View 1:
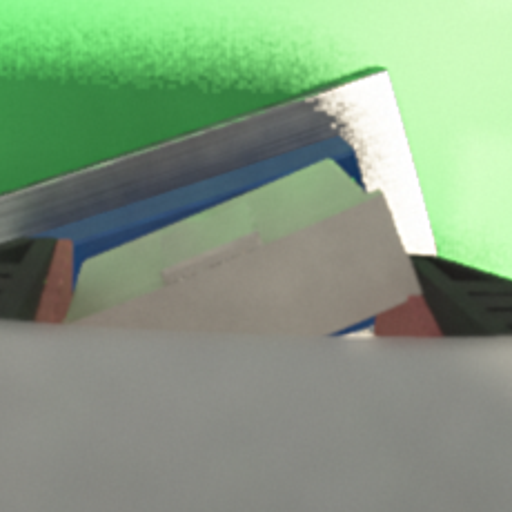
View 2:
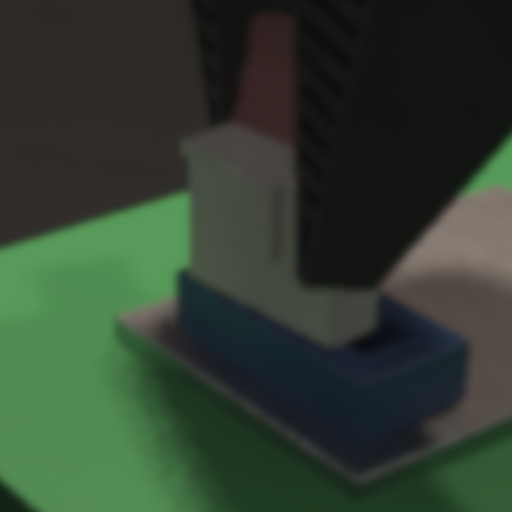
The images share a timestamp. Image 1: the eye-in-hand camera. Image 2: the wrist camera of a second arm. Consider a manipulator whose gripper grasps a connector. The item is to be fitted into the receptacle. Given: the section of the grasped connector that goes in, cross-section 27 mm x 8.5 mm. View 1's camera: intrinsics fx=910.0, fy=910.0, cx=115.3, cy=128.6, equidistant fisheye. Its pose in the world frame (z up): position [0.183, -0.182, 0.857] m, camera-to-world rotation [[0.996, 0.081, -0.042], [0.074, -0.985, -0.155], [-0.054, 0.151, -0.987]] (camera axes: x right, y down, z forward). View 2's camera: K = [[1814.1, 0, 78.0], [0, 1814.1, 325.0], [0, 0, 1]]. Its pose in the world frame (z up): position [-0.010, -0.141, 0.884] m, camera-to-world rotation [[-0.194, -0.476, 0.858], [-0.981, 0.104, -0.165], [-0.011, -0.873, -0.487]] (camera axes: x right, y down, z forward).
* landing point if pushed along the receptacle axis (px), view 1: [221, 247]
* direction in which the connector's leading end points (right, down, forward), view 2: [0.02, 0.87, 0.49]
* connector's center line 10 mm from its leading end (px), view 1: [228, 279]
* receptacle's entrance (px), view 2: [318, 302]

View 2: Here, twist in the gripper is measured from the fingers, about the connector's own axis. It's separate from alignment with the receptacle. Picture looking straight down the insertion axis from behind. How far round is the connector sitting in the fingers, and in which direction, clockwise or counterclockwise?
26° counterclockwise

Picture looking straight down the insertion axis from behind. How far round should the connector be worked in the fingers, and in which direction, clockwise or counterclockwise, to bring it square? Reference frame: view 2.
26° clockwise

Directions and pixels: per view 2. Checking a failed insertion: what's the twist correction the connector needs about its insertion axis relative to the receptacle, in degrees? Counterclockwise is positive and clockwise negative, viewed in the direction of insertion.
-5°

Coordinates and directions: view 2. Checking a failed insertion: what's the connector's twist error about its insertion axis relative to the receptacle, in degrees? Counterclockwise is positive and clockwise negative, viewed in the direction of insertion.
5°
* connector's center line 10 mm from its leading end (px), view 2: [281, 232]
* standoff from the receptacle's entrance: 0.2 mm
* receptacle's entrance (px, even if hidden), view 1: [205, 295]
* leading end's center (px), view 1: [221, 248]
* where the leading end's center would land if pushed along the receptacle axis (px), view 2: [279, 302]
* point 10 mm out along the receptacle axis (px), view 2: [322, 234]
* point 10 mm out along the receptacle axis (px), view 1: [209, 331]

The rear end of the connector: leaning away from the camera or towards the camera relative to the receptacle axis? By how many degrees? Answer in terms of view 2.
0 degrees

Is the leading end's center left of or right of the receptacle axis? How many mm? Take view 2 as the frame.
5.1 mm left

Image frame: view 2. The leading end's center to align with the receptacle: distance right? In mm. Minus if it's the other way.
5.1
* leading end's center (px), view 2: [279, 301]
